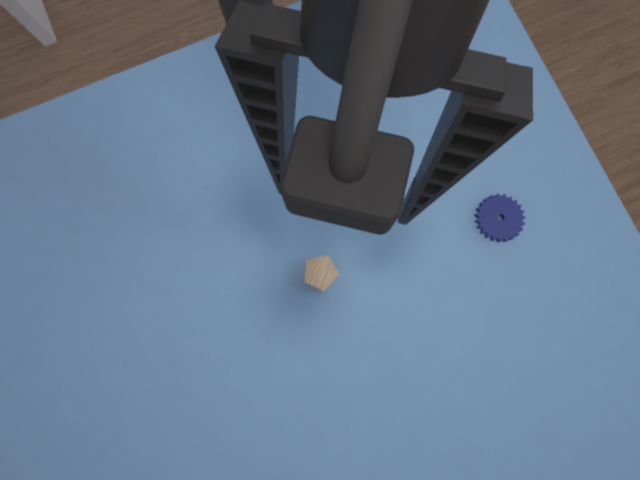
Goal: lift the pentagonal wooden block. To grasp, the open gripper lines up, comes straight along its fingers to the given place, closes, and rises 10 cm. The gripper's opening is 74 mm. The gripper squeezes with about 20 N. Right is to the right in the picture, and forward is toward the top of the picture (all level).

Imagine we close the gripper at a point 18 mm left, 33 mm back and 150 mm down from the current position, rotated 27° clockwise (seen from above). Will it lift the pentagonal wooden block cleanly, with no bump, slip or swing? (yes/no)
yes
